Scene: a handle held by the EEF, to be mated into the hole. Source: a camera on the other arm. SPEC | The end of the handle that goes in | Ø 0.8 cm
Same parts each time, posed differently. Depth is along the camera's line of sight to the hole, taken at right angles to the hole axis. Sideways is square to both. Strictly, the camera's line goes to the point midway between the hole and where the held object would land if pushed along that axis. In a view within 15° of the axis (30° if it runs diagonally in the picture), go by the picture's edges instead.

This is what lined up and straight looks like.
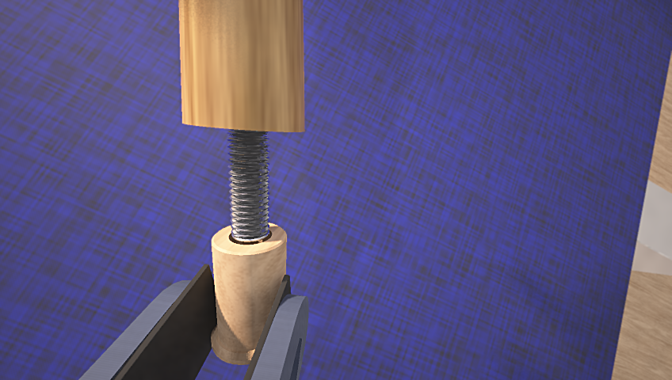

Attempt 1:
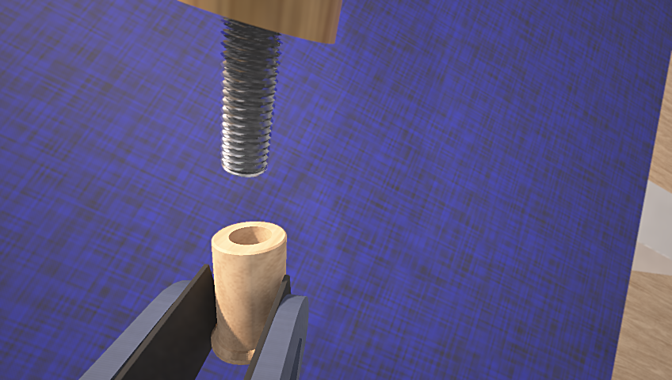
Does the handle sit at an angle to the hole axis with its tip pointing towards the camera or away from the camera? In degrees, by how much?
21° away

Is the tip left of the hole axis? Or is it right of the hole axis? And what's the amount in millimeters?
0.8 mm left

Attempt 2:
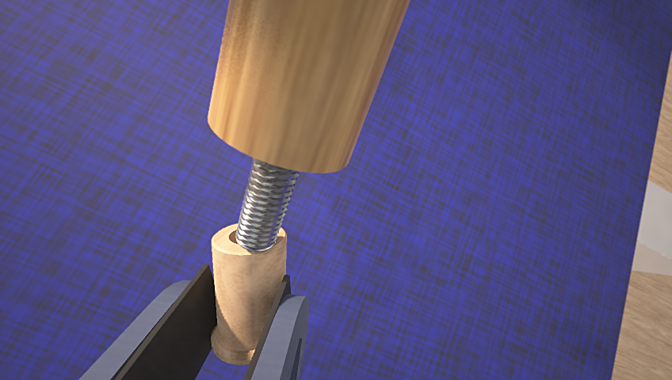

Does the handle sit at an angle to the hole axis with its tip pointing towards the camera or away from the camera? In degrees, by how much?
19° away

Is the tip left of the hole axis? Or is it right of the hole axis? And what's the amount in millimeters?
1.0 mm right

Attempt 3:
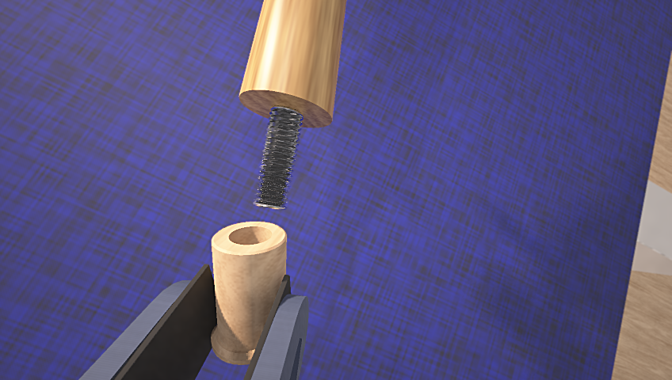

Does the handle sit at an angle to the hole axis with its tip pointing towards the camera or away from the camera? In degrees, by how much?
16° towards

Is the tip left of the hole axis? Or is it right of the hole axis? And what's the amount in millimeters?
4.1 mm right

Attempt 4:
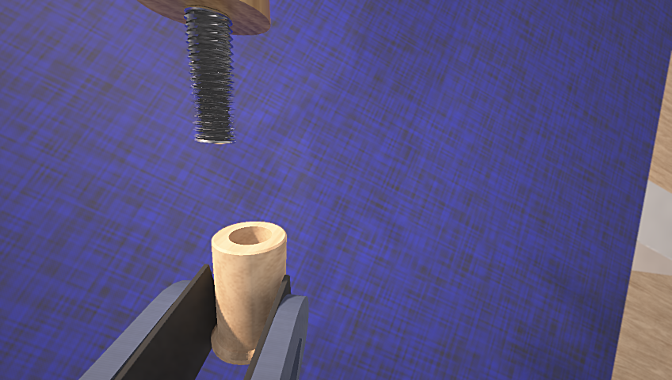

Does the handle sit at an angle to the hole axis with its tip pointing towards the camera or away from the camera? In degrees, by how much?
0°

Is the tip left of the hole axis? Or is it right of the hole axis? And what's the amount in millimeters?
6.1 mm left

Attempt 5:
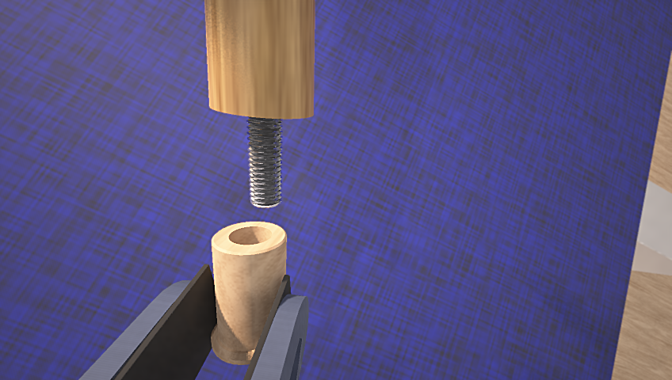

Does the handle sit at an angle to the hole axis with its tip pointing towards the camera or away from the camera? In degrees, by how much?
9° away

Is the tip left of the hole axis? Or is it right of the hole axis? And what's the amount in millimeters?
3.5 mm right

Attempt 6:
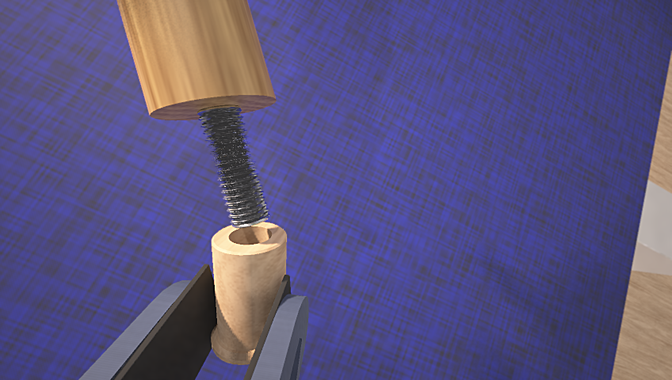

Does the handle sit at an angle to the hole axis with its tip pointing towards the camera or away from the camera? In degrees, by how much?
8° towards

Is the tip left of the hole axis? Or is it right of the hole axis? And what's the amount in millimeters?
0.2 mm right
